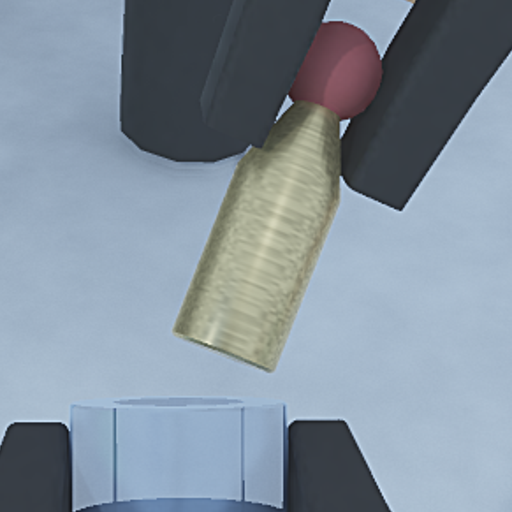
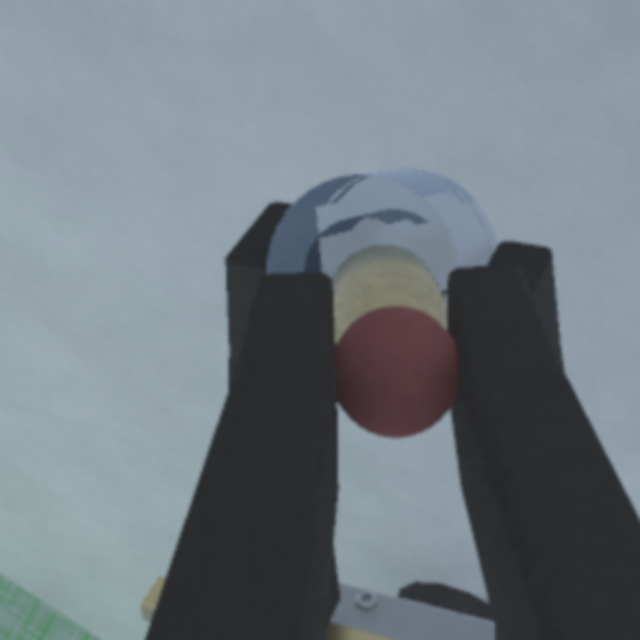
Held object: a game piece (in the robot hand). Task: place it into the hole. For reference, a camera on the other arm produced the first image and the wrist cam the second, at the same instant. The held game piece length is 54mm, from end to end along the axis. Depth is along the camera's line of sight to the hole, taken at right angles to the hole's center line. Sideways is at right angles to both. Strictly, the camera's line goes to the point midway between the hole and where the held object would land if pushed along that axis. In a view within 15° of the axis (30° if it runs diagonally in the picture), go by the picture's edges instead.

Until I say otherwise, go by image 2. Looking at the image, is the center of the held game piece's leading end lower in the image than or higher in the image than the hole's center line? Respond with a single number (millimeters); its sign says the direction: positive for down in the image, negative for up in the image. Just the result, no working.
4.0

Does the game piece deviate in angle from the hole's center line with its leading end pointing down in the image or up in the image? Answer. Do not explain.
up

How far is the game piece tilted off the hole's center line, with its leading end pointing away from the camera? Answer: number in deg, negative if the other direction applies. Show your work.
Leading end at [383, 299]
50 mm back along its center line: [397, 379]
If it were straight, that would be at [232, 362]
The difference has a component of 134.5 px towards the camera
At about 8.07 px/mm, that's 134.5 / 8.07 = 16.7 mm
Its back end leans asin(16.7 / 50) = 20° that way, so its leading end points away from the camera
Answer: 20

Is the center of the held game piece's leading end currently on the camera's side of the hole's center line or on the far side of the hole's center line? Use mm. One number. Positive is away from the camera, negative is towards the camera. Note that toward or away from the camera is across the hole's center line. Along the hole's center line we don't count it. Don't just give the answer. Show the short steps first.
Image 2: leading end at [383, 299], hole at [361, 279]
Image 1: leading end at [221, 354], hole at [178, 401]
Let g be the gap along the axis, d the offset away from image 2's camera, and s the offset downward in image 2
s ≈ 4.0 mm
In image 2 it looks -2.2 mm out along the axis: 0.38 g + 0.92 d - 0.02 s = -2.2
In image 1 it looks 7.0 mm out along the axis: 1.0 g - 0.03 d - 0.05 s = 7.0
Solving: g = 7.0 mm, d = -5.2 mm
Answer: -5.2
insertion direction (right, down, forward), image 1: [0.01, 1.00, -0.01]
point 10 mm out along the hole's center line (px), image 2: [337, 288]
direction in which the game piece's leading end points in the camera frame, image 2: [-0.06, -0.10, 0.99]
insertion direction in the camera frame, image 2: [0.31, -0.07, 0.95]
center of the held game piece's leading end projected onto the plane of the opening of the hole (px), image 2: [399, 293]
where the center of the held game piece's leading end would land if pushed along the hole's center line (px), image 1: [221, 401]

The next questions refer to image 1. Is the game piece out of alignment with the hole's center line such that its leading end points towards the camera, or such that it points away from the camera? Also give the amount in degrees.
towards, 2 deg
